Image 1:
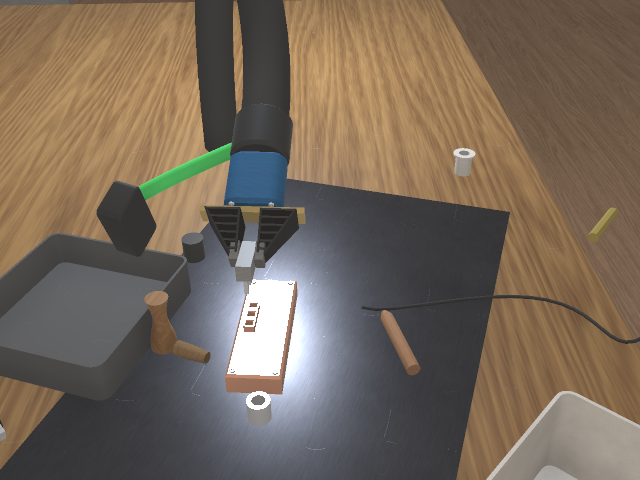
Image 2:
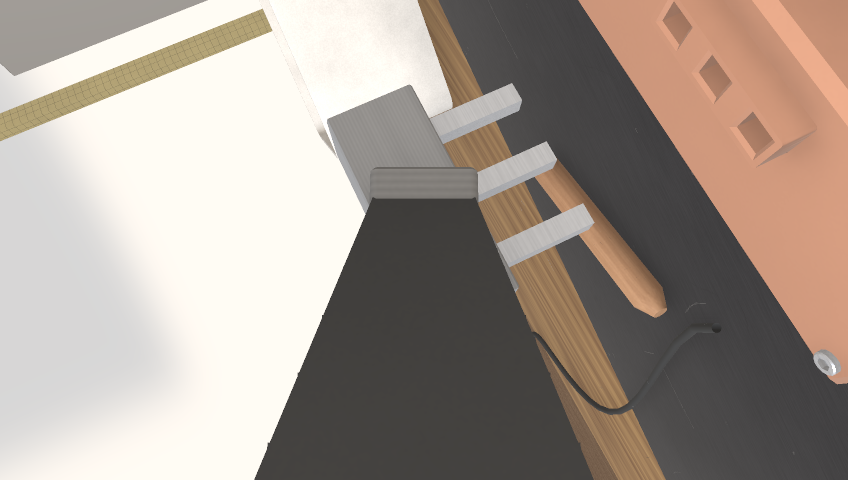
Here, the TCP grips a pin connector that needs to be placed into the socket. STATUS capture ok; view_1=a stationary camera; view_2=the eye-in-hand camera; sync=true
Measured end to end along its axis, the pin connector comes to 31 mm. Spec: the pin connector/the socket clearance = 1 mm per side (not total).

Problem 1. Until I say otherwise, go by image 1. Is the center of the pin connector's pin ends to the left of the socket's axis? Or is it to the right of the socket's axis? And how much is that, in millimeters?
Right, 0.1 mm
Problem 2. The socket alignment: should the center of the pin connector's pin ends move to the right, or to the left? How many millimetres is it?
Left, 0.1 mm
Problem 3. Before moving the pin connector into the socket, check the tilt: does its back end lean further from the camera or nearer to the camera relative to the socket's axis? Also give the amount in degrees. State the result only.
Nearer, 0.3°
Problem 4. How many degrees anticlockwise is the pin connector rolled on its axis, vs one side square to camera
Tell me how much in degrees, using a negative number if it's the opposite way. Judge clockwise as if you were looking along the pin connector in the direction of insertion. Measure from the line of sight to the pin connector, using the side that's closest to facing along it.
-11.8
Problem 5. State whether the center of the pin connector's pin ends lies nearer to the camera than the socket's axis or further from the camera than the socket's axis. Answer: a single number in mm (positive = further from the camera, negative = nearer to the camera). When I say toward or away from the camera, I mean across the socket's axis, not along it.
0.4
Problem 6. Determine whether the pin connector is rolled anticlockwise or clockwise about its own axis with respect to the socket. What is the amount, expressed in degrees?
0.0°
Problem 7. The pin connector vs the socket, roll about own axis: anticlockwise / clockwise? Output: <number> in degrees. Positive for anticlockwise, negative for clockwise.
0.0
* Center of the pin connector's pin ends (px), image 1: (249, 283)
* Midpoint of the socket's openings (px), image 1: (251, 313)
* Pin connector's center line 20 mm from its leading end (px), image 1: (247, 264)
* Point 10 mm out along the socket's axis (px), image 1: (250, 304)
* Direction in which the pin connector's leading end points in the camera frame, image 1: [0.01, 0.83, 0.56]
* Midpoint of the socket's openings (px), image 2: (711, 77)
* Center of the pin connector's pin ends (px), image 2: (549, 154)
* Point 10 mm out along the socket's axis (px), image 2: (662, 100)
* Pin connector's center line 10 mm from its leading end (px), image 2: (496, 179)
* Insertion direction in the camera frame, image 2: [0.90, -0.42, 0.13]
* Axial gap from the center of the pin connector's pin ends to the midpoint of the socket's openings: 32.2 mm
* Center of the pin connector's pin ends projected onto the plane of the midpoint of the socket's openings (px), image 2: (712, 79)
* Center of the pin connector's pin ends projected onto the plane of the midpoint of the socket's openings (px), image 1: (251, 313)
